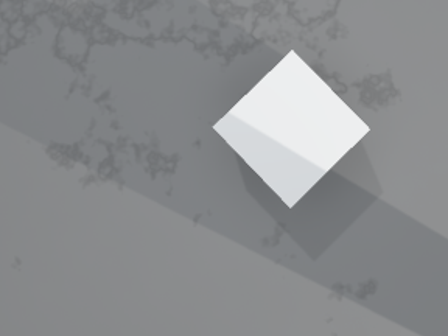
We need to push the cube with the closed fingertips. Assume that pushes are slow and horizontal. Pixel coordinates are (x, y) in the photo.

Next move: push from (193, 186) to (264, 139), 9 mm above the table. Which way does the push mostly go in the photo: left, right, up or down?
right

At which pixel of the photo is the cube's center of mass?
(290, 126)

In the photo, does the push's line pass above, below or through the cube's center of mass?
Through it

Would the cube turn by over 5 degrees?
No
